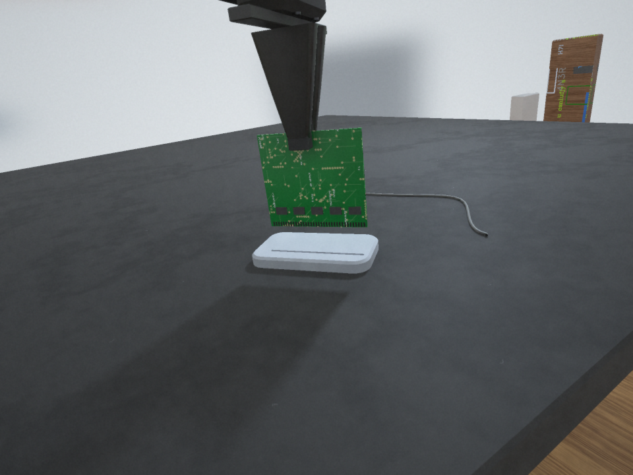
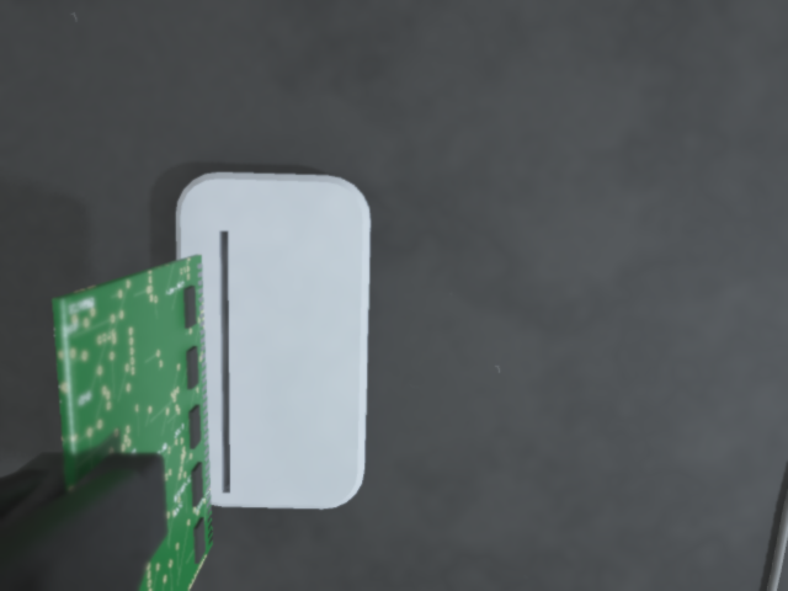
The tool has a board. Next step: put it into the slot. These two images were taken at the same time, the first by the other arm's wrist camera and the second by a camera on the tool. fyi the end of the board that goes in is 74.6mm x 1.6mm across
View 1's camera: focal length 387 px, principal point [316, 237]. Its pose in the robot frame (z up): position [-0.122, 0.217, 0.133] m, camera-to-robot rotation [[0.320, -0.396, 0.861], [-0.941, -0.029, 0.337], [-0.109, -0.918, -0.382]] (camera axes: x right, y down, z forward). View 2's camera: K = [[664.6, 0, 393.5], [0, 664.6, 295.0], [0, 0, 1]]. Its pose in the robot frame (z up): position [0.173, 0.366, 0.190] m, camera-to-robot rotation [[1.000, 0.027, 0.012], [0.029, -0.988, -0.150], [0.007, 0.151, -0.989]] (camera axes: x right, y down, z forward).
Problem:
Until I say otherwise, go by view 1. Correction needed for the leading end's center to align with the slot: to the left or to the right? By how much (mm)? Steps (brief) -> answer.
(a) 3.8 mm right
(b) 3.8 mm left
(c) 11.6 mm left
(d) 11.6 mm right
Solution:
Leading end at [317, 226], slot at [315, 252]
Gap along the axis ≈ 21.4 mm
Pushed straight in, it lands at [320, 252]
Its miss has a component of 5.0 px to the right
Scale that way ≈ 1.31 px/mm
Offset = 5.0 / 1.31 = 3.8 mm
=> b
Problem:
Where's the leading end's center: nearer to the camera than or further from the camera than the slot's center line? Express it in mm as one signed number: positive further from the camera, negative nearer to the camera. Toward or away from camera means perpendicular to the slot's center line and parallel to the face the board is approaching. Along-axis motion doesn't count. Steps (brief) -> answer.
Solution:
View 1: leading end at [317, 226], slot at [315, 252]
View 2: leading end at [204, 403], slot at [224, 365]
Let g be the gap along the axis, d the offset away from view 1's camera, and s the offset to the right in view 1
s ≈ 3.9 mm
In view 1 it looks 18.9 mm out along the axis: 0.91 g + 0.42 d = 18.9
In view 2 it looks 10.1 mm out along the axis: 0.34 g - 0.84 d + 0.41 s = 10.1
Solving: g = 21.4 mm, d = -1.4 mm
=> -1.4
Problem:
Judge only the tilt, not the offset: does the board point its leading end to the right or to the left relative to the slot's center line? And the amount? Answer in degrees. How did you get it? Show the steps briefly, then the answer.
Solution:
Leading end at [317, 226]
50 mm back along its center line: [310, 159]
If it were straight, that would be at [310, 159]
The difference has a component of 0.0 px to the left
At about 1.44 px/mm, that's 0.0 / 1.44 = 0.0 mm
Its tail end leans asin(0.0 / 50) = 0° that way
=> 0 deg
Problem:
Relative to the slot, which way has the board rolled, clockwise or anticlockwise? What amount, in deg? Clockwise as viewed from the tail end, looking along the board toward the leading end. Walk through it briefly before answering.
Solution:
Across its leading end, its midline runs from [273, 226] to [365, 227]
Matched to the slot, that would run from [274, 225] to [365, 227]
So it's rolled about 1° anticlockwise
=> 1 deg anticlockwise
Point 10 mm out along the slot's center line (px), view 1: [314, 240]
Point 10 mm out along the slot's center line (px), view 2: [215, 375]
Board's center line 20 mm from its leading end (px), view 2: [179, 432]
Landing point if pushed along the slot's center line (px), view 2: [225, 380]
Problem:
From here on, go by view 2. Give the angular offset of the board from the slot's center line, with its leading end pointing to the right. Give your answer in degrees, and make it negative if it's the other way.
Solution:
0
